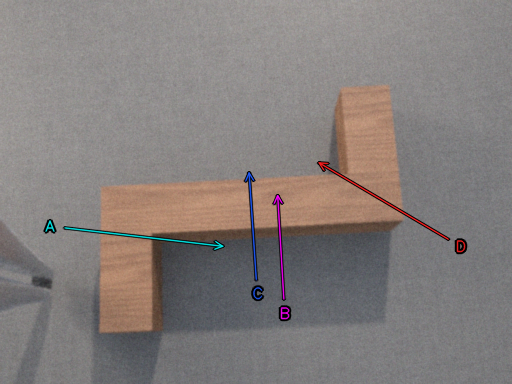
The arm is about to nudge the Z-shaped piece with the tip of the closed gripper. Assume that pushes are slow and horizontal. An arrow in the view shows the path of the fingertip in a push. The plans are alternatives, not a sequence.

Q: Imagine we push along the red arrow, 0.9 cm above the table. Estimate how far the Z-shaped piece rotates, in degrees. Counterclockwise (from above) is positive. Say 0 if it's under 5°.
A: 14

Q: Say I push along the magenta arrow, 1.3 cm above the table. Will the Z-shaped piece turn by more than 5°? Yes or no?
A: Yes

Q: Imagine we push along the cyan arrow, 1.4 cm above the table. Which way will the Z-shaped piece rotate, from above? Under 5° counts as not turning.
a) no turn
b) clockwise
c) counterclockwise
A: c
